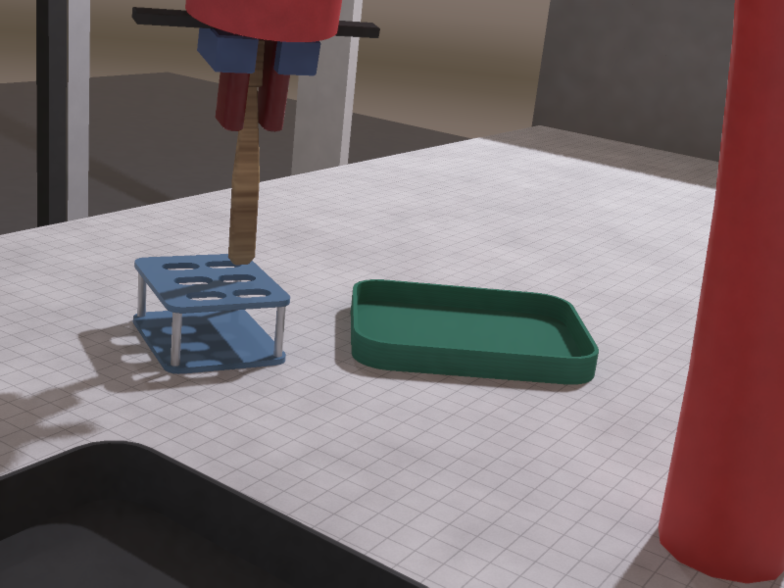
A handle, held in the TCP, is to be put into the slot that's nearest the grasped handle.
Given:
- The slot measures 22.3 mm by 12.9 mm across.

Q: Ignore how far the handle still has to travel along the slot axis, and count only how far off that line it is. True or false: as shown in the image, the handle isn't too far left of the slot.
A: True
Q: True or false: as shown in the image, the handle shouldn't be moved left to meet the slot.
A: False
